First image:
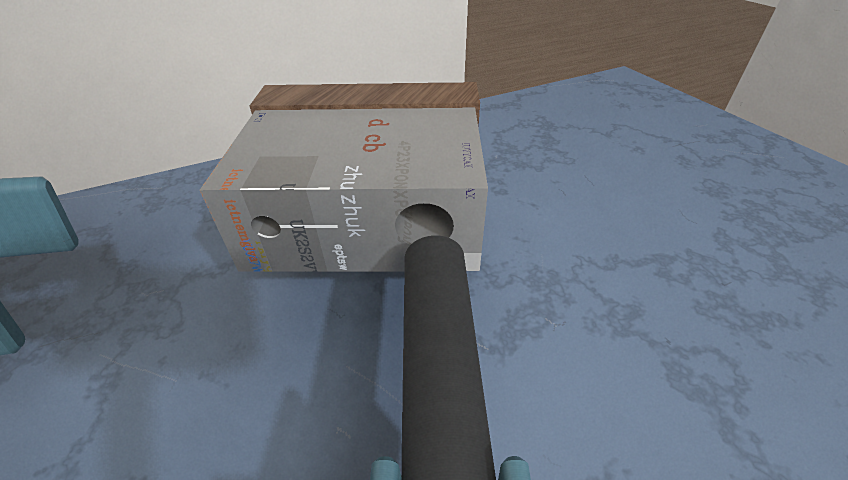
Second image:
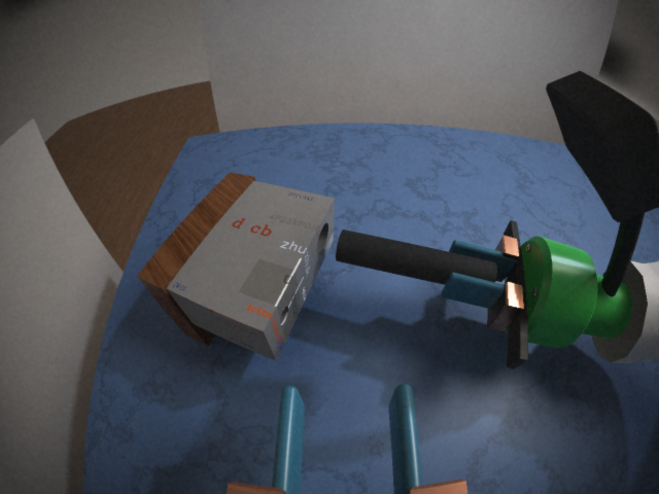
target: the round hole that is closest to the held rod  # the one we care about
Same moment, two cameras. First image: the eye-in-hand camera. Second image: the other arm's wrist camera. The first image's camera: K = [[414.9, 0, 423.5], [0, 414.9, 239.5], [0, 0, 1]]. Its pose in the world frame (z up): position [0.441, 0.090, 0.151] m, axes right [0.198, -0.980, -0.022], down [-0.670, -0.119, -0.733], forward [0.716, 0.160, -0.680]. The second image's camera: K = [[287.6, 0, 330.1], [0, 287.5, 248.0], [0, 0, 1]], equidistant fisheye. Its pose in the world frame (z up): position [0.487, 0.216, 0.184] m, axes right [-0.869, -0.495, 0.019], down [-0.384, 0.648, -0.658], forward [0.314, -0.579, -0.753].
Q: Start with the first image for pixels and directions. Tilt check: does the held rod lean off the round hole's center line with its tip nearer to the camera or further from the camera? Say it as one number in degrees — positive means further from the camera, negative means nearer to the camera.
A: 2.0

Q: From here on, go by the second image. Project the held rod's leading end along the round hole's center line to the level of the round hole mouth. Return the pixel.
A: (324, 241)

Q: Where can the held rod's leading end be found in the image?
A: (340, 245)

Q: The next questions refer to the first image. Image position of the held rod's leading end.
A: (434, 258)

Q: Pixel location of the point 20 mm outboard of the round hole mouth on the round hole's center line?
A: (423, 268)

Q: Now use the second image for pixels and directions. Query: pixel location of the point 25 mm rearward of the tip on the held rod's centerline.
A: (379, 253)

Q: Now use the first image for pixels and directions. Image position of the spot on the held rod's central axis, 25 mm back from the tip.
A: (438, 316)

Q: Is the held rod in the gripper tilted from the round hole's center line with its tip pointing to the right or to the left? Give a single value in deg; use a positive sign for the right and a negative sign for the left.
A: -2.4

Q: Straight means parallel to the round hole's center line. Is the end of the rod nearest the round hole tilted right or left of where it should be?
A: left

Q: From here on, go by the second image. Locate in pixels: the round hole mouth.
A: (322, 239)

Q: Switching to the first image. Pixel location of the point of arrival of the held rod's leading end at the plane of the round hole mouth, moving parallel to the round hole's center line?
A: (434, 237)

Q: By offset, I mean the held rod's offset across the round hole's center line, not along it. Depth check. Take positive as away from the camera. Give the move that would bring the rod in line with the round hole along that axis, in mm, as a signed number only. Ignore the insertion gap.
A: -5

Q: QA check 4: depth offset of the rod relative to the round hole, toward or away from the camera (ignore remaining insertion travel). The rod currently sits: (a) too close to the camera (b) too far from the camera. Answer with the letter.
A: b

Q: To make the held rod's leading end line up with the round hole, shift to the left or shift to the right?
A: left

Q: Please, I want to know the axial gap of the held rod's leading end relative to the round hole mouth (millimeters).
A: 10 mm

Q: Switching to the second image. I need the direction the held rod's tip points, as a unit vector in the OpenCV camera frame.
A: [-0.96, -0.21, 0.20]

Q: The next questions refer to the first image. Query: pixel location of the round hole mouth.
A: (424, 226)

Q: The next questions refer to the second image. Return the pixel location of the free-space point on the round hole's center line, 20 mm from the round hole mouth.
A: (354, 247)
